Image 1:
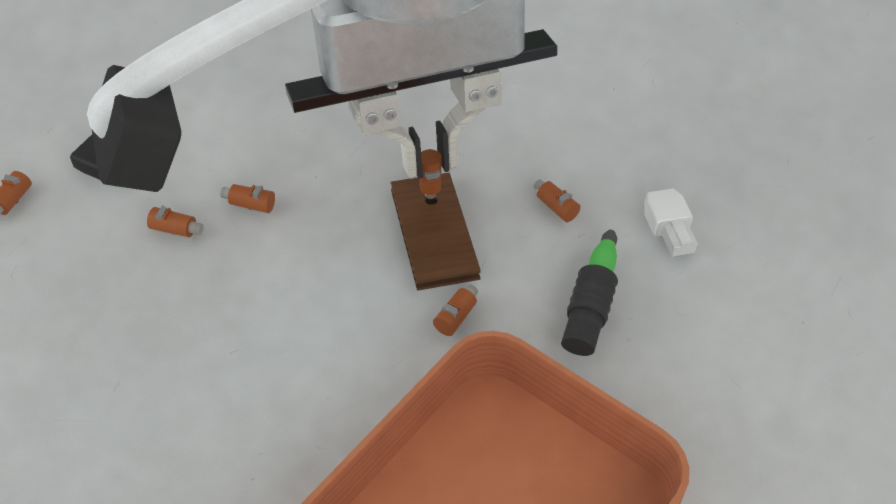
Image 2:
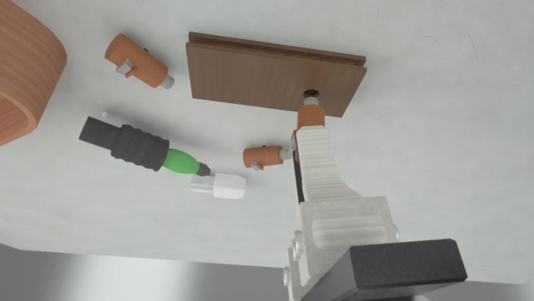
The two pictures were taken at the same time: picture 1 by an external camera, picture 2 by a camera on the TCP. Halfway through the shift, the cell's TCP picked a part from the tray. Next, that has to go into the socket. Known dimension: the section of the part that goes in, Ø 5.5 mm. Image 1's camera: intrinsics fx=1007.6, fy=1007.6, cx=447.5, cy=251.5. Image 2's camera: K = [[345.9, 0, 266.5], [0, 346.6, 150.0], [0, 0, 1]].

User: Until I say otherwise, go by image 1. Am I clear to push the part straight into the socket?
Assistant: Yes. It's lined up and straight, so guide it straight in.
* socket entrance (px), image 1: [431, 199]
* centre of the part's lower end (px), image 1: [430, 194]
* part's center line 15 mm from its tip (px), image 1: [430, 173]
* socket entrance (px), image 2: [311, 94]
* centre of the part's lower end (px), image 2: [311, 101]
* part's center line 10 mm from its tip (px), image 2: [311, 122]
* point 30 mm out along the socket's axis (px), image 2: [309, 162]
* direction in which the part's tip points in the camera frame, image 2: [0.08, -0.87, 0.48]
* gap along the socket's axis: 3.5 mm
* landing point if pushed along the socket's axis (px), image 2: [311, 94]
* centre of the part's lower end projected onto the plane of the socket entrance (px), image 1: [430, 199]
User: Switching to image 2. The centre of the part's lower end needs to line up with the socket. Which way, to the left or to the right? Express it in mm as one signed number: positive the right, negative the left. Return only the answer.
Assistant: 0.0
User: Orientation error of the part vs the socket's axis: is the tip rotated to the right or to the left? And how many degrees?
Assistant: 0°
